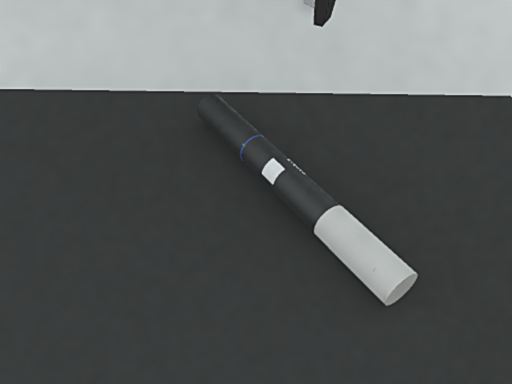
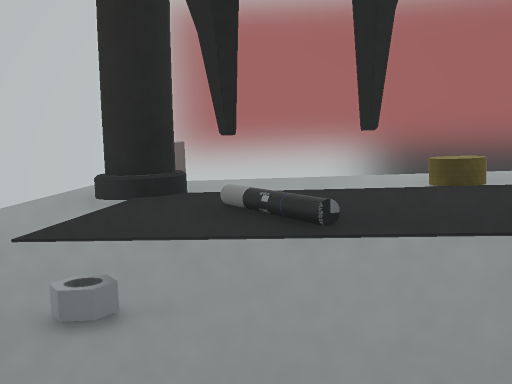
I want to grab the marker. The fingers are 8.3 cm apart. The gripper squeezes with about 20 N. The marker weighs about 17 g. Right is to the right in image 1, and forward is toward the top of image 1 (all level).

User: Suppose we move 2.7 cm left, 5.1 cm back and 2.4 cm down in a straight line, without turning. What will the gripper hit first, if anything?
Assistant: Nothing
